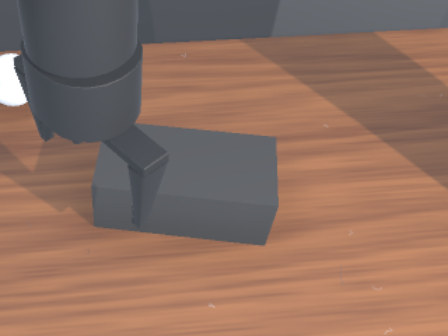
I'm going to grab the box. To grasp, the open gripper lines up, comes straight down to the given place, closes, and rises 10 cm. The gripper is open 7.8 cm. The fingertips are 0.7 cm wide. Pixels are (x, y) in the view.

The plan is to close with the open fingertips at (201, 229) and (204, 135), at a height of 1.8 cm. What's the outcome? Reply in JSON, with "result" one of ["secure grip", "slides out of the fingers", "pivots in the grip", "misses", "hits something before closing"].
{"result": "secure grip"}
